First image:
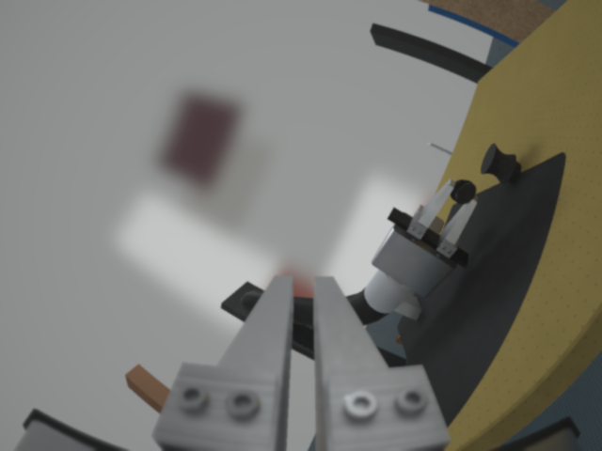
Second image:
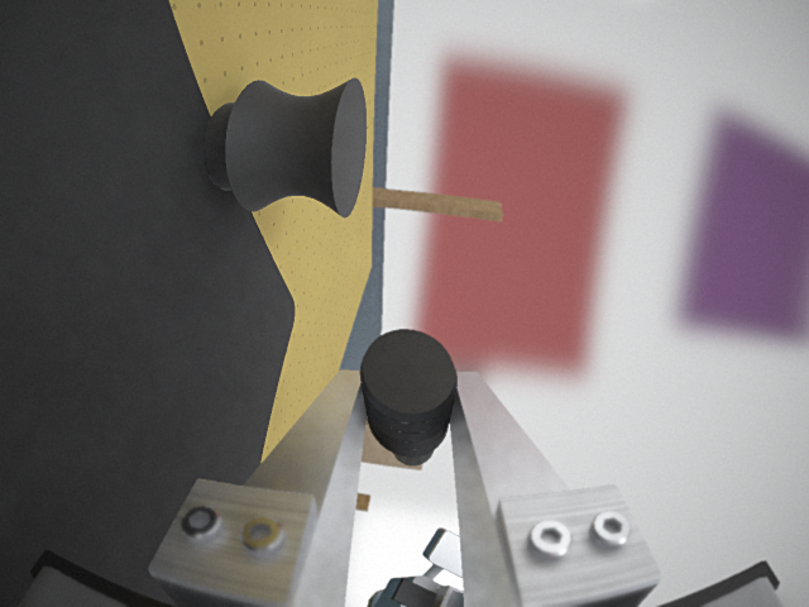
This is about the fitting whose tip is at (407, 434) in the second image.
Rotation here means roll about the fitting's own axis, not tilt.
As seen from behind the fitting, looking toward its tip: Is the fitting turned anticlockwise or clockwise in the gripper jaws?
anticlockwise
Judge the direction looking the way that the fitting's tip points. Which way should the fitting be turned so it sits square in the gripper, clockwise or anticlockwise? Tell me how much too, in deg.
20 degrees clockwise
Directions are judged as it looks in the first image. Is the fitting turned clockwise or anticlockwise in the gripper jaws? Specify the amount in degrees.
20 degrees clockwise
